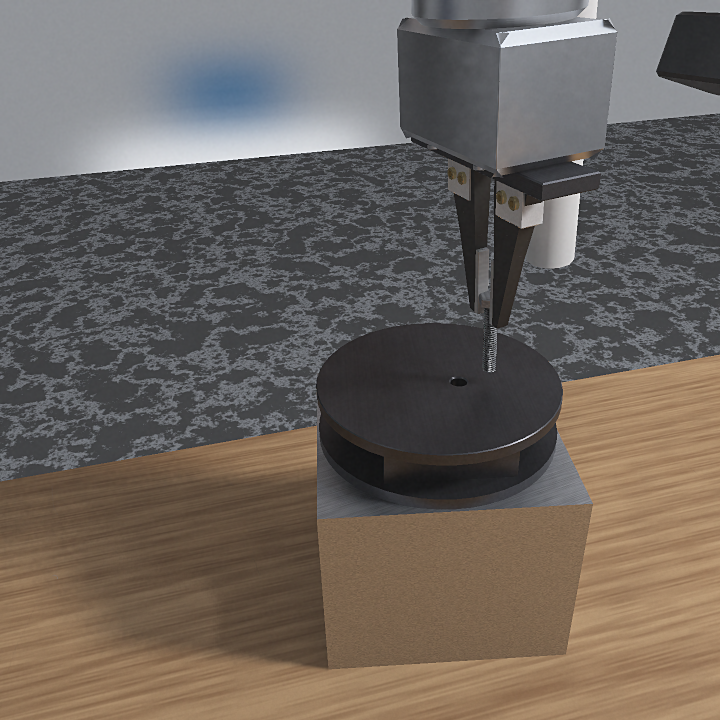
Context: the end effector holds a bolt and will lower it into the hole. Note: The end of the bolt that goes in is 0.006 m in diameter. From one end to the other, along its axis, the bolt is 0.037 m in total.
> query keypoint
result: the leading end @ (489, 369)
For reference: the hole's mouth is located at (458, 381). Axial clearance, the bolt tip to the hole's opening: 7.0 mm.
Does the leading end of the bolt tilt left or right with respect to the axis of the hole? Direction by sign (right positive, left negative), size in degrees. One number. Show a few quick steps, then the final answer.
Leading end at (489, 369)
20 mm back along its center line: (490, 330)
If it were straight, that would be at (491, 329)
The difference has a component of 1.6 px left
At about 2.36 px/mm, that's 1.6 / 2.36 = 0.7 mm
Its rear end leans asin(0.7 / 20) = 2° that way, so its leading end points right
Final answer: 2
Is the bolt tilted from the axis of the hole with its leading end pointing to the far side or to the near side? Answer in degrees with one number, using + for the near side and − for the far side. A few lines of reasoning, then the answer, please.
If it were straight, the bolt would be seen about 59° from end-on
It's seen about 58° from end-on
Its rear end leans 59 - 58 = 1° to the near side, so its leading end points to the far side
Final answer: -1
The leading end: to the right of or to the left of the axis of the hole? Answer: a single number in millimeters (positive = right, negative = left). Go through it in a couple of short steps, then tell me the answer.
Leading end at (489, 369), hole at (458, 381)
Gap along the axis ≈ 7.0 mm
Pushed straight in, it lands at (488, 382)
Its miss has a component of 29.3 px right
Scale that way ≈ 2.25 px/mm
Offset = 29.3 / 2.25 = 13.0 mm
Final answer: 13.0
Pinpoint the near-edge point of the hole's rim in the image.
(458, 385)
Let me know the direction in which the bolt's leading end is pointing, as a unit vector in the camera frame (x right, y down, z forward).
[0.06, 0.86, 0.51]
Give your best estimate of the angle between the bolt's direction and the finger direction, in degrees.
0°
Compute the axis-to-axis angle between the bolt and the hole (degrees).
2°
